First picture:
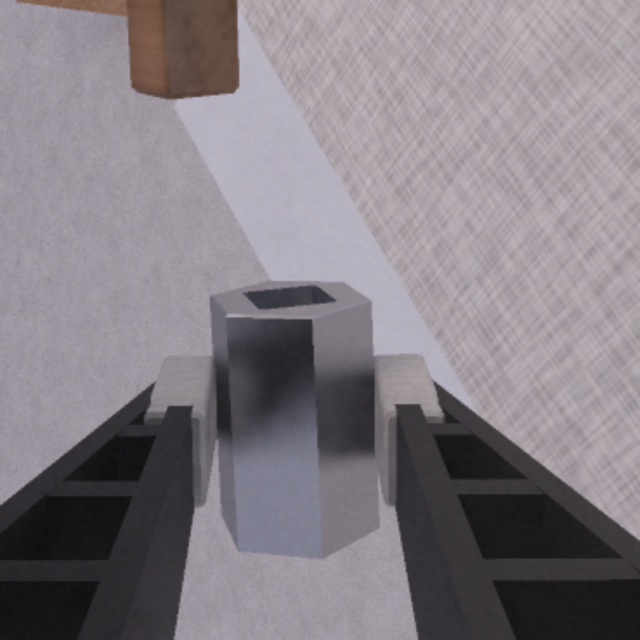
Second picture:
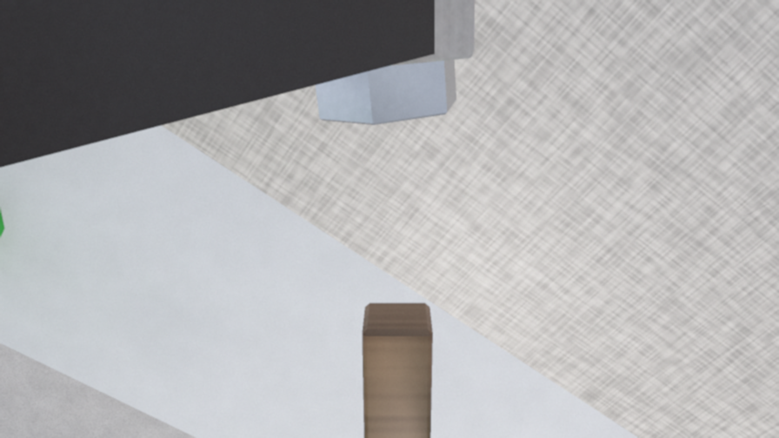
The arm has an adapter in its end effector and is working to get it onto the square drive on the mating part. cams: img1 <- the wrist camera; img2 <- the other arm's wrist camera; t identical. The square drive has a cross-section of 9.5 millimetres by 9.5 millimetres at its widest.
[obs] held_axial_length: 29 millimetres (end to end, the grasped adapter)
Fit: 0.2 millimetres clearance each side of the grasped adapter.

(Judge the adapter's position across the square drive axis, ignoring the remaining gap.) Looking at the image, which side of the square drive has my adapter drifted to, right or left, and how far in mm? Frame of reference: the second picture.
Left, 1 mm

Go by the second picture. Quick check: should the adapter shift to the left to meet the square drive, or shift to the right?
It should shift to the right.

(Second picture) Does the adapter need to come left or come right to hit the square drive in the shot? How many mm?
Right, 1 mm

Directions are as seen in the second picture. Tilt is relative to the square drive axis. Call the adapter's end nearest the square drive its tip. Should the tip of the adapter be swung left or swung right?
It should be swung left.

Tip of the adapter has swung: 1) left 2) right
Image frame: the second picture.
2

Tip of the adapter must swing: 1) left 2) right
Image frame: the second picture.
1

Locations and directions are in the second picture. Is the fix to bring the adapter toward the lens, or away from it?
Toward the lens, 13 mm.

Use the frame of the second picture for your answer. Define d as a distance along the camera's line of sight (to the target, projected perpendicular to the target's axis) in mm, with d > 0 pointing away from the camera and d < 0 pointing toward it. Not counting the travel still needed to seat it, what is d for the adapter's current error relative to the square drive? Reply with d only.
13

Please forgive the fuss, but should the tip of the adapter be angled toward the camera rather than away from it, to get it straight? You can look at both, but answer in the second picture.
Yes
